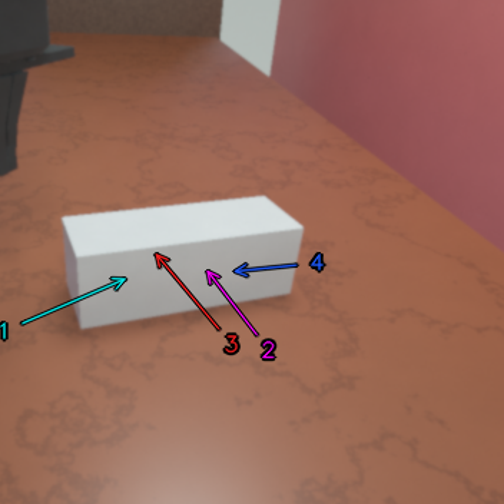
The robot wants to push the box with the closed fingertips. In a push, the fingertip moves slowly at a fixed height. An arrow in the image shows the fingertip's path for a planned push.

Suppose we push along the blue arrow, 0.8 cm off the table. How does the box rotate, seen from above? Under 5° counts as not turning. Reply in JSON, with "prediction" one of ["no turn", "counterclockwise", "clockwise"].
{"prediction": "no turn"}
